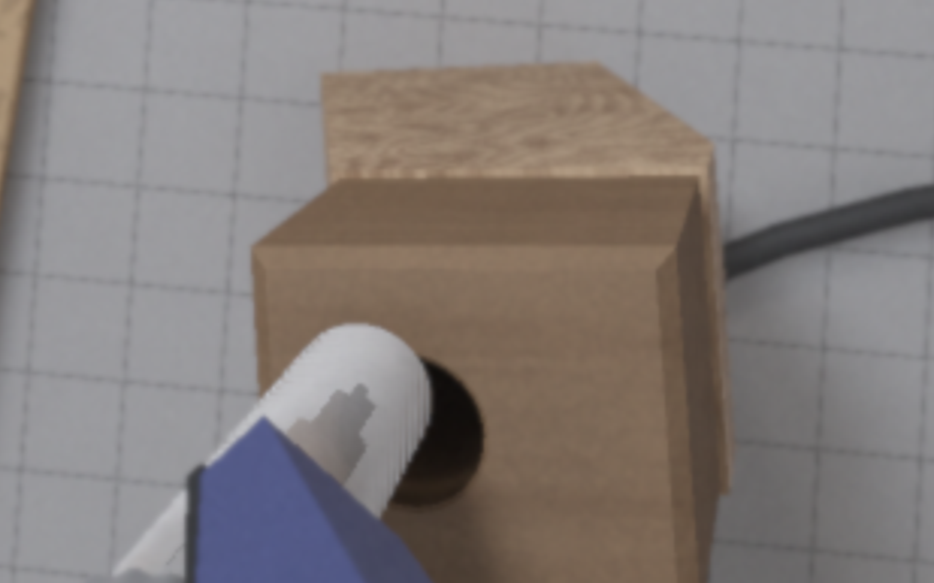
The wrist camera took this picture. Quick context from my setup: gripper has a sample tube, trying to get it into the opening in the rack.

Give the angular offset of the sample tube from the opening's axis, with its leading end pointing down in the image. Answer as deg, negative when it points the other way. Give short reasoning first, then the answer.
Leading end at (362, 393)
20 mm back along its center line: (319, 456)
If it were straight, that would be at (308, 461)
The difference has a component of 6.3 px up in the image
At about 14.96 px/mm, that's 6.3 / 14.96 = 0.4 mm
Its tail end leans asin(0.4 / 20) = 1° that way, so its leading end points down in the image
So: +1

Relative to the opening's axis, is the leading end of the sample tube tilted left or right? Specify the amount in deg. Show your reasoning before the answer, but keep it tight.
Leading end at (362, 393)
20 mm back along its center line: (319, 456)
If it were straight, that would be at (308, 461)
The difference has a component of 11.3 px right
At about 14.56 px/mm, that's 11.3 / 14.56 = 0.8 mm
Its tail end leans asin(0.8 / 20) = 2° that way, so its leading end points left
So: Left, 2 deg

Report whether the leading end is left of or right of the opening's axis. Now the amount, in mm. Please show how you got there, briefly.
Leading end at (362, 393), opening at (409, 433)
Gap along the axis ≈ 3.4 mm
Pushed straight in, it lands at (370, 383)
Its miss has a component of 39.5 px left
Scale that way ≈ 12.94 px/mm
Offset = 39.5 / 12.94 = 3.1 mm
So: Left, 3.1 mm

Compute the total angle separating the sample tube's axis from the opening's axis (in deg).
3 deg
